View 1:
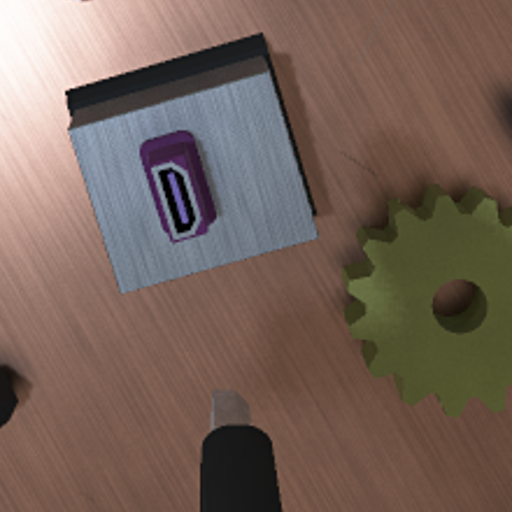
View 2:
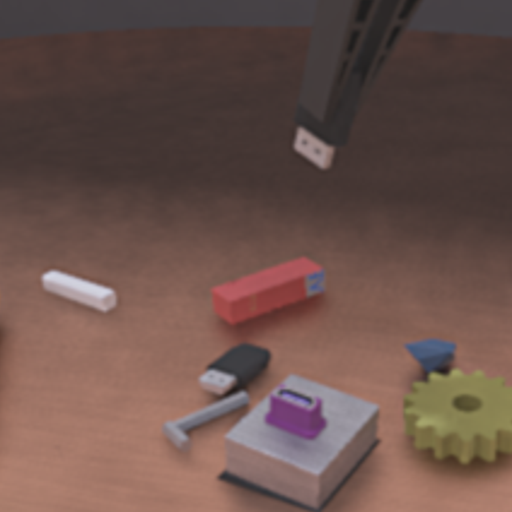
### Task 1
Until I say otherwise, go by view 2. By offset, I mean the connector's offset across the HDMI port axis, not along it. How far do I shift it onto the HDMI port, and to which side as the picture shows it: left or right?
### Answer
2.5 mm to the left
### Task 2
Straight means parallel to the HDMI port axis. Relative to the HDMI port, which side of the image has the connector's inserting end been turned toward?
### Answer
Left
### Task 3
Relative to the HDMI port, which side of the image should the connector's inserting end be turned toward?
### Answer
Right
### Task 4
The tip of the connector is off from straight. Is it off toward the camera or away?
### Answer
away
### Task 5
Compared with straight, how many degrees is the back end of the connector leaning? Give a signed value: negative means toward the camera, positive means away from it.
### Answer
-8°
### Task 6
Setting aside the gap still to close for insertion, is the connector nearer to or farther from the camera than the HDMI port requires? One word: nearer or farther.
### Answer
farther
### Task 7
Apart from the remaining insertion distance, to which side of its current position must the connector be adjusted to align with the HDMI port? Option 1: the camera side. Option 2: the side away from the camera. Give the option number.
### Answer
1
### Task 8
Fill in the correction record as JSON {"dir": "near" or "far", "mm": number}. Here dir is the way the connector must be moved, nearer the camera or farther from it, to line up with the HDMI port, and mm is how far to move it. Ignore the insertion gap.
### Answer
{"dir": "near", "mm": 5.6}
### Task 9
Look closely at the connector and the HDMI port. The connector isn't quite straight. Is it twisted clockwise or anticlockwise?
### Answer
clockwise
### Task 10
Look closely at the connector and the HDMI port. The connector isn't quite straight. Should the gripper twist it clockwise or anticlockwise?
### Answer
anticlockwise
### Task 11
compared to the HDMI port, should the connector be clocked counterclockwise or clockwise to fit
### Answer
counterclockwise
